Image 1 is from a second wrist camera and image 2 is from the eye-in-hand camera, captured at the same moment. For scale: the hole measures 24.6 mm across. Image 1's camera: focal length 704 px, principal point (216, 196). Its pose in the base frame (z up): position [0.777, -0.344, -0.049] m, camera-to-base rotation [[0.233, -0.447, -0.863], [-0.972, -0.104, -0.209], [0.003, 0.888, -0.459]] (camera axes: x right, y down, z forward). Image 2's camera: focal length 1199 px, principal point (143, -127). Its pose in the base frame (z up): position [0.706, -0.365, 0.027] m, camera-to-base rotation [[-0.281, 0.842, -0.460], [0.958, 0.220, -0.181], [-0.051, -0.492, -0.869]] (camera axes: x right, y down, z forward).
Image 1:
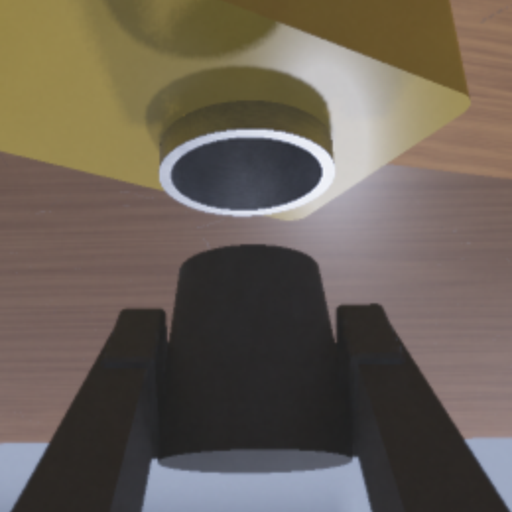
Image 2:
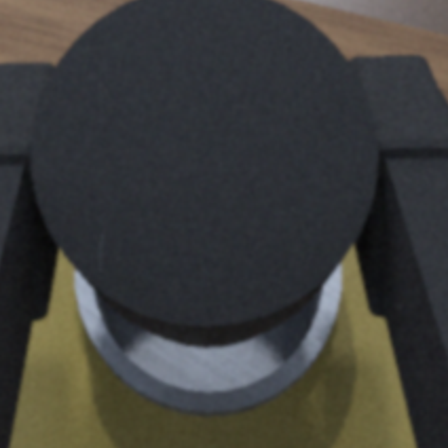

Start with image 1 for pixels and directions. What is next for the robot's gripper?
It's lined up and straight, so push it straight in.
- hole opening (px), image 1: (246, 177)
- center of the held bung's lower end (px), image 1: (248, 271)
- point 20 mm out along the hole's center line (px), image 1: (249, 295)
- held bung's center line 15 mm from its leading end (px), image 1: (251, 371)
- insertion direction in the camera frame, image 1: [0.00, -0.89, 0.46]
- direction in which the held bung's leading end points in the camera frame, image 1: [-0.01, -0.89, 0.46]
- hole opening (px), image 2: (207, 266)
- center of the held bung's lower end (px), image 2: (206, 229)
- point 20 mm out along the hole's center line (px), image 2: (206, 220)
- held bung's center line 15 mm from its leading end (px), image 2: (204, 187)
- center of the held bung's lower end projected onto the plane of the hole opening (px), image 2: (207, 265)
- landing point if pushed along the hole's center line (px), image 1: (246, 177)
